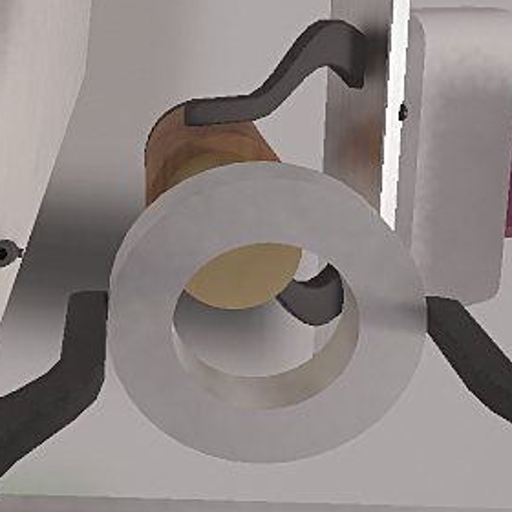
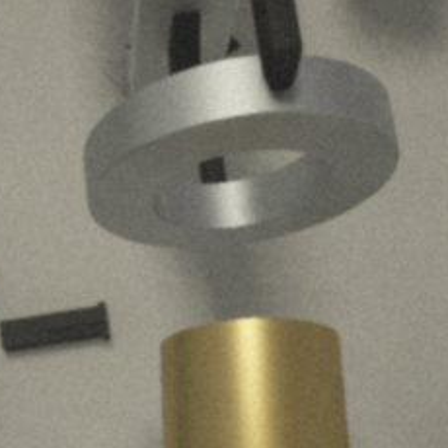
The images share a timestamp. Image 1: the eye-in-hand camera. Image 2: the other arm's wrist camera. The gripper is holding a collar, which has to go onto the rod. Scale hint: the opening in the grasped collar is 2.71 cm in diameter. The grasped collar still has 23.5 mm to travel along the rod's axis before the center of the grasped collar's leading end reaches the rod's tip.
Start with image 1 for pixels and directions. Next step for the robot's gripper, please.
Swing the collar's back end 5° to the near side, pivoting on its leading end. Then guide it straight on.
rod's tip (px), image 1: (233, 245)
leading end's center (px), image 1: (255, 300)
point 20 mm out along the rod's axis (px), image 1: (248, 290)
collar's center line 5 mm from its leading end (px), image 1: (261, 317)
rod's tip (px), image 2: (247, 344)
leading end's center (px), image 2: (239, 193)
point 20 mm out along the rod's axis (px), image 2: (240, 216)
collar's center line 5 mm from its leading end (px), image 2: (234, 163)
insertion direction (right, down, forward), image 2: [0.01, 0.97, -0.25]
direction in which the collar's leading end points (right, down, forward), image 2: [0.09, 0.97, -0.22]
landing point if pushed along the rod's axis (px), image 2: (247, 343)
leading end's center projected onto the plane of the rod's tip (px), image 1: (236, 246)
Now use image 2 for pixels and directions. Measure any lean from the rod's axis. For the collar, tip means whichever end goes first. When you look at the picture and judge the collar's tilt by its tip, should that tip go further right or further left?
The tip should go further left.
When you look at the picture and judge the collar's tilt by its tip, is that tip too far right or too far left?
The tip is too far right.
